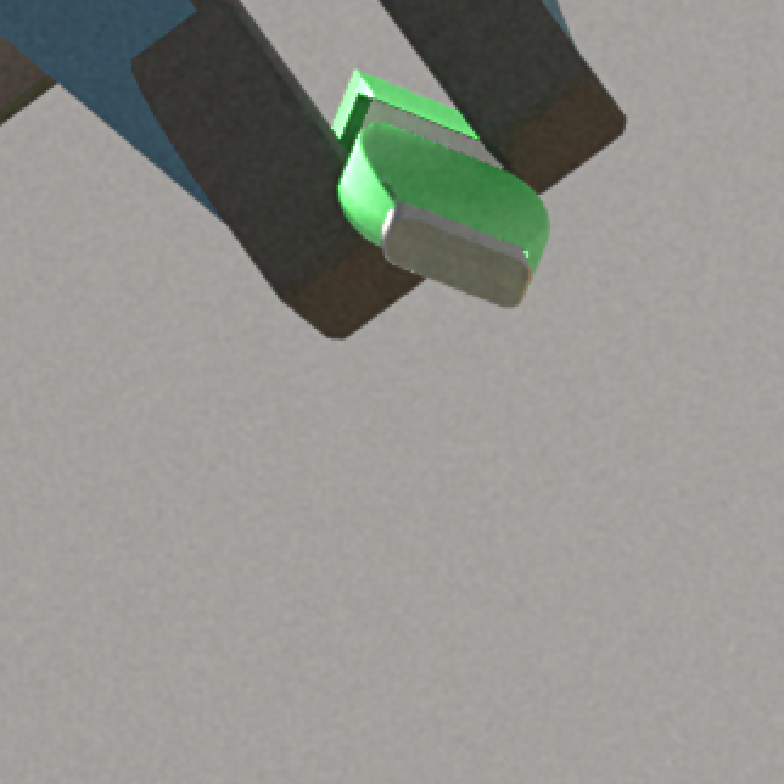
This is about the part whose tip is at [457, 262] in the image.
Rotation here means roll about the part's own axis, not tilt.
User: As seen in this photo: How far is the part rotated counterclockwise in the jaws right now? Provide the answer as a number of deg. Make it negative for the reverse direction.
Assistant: +31.9
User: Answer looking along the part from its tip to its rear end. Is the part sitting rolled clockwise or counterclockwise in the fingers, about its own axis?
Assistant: counterclockwise
